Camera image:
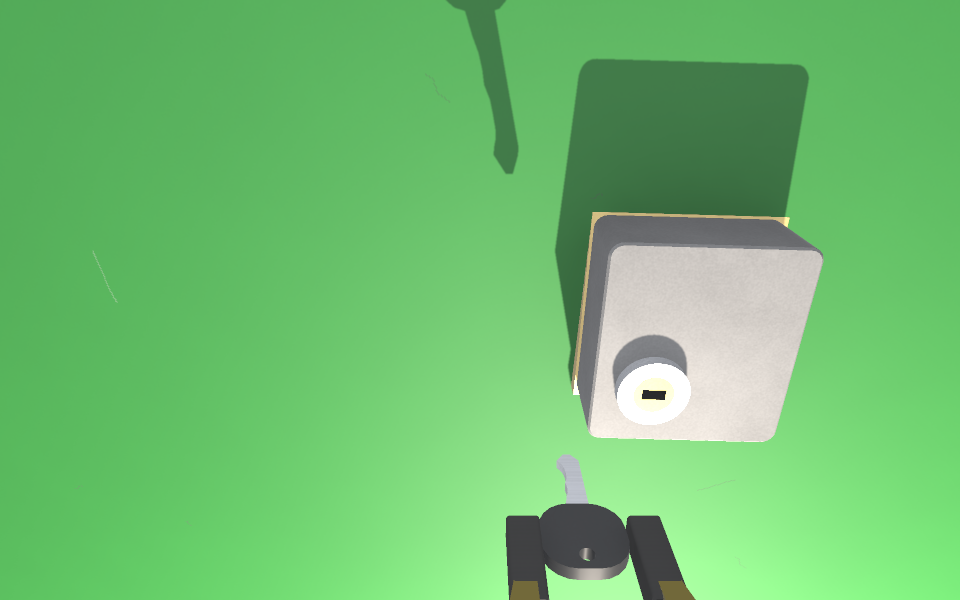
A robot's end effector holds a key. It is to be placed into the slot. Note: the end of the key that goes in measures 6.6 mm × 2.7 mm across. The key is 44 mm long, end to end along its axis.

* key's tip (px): (565, 457)
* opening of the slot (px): (653, 394)
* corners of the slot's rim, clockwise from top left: (642, 389), (666, 390), (664, 399), (641, 399)
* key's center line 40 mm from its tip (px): (587, 559)
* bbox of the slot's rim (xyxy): [641, 389, 666, 399]
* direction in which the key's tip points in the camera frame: [0.00, -0.39, 0.92]
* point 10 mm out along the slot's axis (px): (662, 413)
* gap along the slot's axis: 10.5 mm
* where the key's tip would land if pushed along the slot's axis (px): (562, 436)
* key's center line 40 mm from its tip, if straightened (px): (584, 564)

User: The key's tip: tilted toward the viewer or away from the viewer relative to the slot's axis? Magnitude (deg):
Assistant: away, 2°

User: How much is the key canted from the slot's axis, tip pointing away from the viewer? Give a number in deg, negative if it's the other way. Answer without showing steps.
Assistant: 2

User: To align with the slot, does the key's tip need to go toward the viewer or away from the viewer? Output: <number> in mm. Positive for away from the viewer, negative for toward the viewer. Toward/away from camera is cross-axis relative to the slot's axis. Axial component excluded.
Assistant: -6.5

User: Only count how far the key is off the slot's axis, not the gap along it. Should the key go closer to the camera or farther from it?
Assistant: Closer

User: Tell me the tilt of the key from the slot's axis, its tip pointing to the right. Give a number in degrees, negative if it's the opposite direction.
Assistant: -1

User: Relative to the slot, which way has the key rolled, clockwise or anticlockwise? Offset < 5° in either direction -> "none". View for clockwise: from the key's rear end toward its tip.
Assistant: none

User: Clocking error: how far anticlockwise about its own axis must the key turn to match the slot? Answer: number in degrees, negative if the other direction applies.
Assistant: -1
